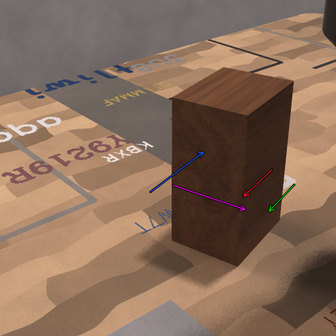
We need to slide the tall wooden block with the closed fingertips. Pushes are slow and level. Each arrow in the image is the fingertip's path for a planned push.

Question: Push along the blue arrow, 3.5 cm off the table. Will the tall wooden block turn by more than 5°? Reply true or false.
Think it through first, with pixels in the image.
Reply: The push goes from [150, 192] to [203, 152].
In the image, it goes mostly right.
The center of mass is at [230, 163]. Projected to the push's height, it's at [230, 157].
The push's line passes above the center of mass.
Pushing right, above the center of mass, turns it clockwise.
Answer: true
